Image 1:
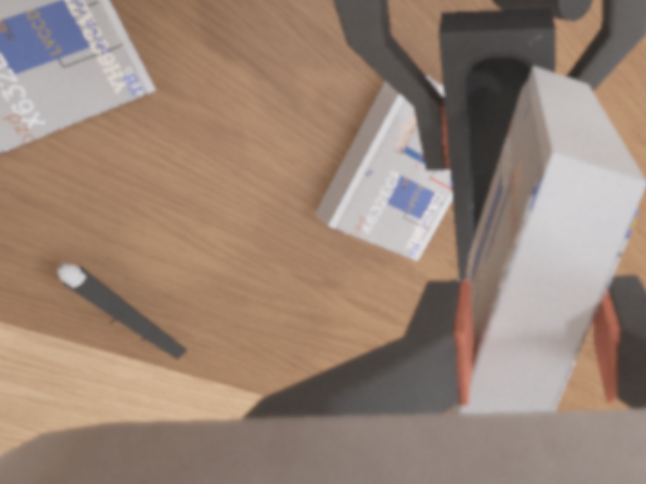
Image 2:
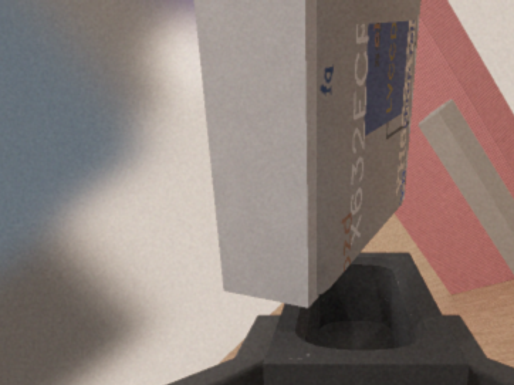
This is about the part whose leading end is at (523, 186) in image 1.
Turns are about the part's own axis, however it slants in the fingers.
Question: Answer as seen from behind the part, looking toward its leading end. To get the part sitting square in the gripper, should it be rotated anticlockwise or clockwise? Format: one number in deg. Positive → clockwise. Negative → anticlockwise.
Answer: -19

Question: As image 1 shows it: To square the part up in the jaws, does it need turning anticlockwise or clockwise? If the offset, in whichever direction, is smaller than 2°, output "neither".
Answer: anticlockwise

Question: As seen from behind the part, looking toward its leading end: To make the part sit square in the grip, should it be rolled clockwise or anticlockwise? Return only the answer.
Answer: anticlockwise

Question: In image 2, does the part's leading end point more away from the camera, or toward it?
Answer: away
